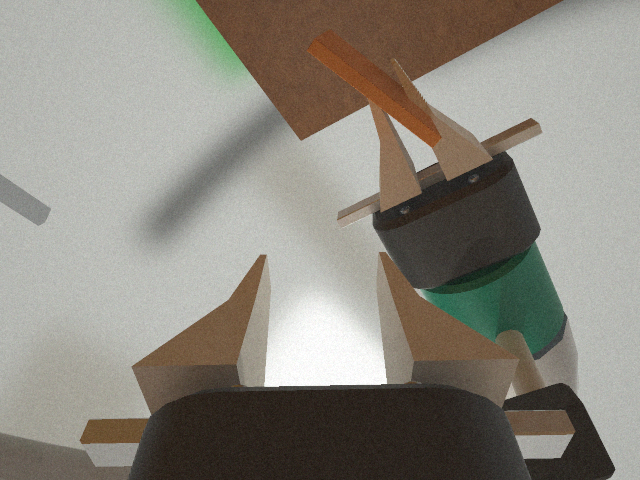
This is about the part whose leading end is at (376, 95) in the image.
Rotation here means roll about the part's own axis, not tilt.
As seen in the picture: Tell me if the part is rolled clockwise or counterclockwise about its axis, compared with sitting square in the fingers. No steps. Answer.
counterclockwise
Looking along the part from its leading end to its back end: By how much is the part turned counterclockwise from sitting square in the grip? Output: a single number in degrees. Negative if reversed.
24
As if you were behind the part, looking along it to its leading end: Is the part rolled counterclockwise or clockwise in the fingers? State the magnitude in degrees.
clockwise, 24°
